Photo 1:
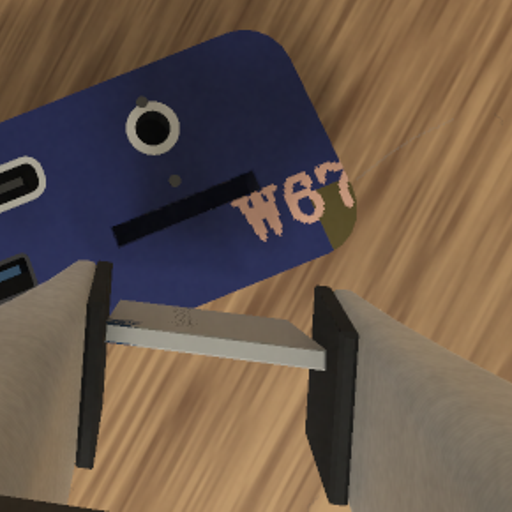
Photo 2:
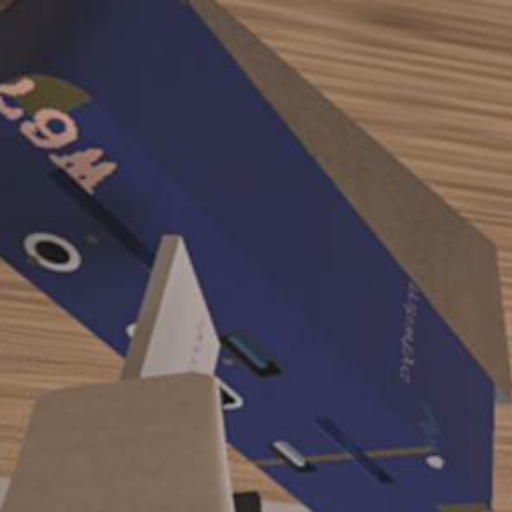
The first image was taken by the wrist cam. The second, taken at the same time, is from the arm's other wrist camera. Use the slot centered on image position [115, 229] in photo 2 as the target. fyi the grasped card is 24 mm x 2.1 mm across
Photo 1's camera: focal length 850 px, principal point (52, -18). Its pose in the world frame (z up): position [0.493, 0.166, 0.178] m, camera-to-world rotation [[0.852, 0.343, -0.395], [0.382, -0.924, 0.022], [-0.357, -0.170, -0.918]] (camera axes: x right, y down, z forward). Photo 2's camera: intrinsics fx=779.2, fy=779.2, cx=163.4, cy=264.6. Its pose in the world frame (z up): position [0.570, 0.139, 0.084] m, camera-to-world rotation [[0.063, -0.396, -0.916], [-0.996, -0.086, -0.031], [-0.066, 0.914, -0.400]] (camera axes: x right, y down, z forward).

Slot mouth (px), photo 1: (186, 208)
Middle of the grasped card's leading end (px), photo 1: (202, 317)
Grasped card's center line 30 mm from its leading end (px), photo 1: (212, 343)
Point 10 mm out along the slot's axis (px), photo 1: (190, 205)
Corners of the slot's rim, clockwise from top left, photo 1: (111, 226), (252, 170), (261, 189), (119, 246)
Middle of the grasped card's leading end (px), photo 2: (194, 293)
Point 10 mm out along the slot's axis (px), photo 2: (92, 283)
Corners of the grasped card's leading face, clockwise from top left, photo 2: (163, 233), (181, 234), (220, 344), (205, 342)
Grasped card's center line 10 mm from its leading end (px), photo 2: (176, 362)
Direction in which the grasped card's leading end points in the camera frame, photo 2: [0.24, -0.80, 0.55]
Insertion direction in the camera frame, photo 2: [0.27, -0.77, 0.58]
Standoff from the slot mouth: 12.1 mm
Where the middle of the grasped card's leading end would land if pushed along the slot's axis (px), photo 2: (216, 222)
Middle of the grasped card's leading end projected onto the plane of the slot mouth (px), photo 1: (195, 310)
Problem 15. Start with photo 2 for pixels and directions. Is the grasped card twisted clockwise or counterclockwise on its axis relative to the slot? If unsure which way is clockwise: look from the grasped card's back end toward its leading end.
Clockwise
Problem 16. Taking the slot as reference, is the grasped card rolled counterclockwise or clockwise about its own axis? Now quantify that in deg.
Clockwise, 27°
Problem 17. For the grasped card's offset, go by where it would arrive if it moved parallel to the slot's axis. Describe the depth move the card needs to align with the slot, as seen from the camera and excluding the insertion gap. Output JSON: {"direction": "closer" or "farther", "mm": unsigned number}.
{"direction": "farther", "mm": 9.1}
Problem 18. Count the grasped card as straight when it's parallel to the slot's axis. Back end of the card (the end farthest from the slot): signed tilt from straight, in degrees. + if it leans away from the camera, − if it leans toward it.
2°
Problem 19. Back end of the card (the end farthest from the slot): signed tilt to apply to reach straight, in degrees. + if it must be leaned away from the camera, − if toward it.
-2°
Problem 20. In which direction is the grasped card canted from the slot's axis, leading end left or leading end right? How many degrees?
Left, 2°
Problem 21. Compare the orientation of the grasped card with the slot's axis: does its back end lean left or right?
Right
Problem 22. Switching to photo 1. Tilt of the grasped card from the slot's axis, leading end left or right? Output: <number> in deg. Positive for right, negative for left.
3
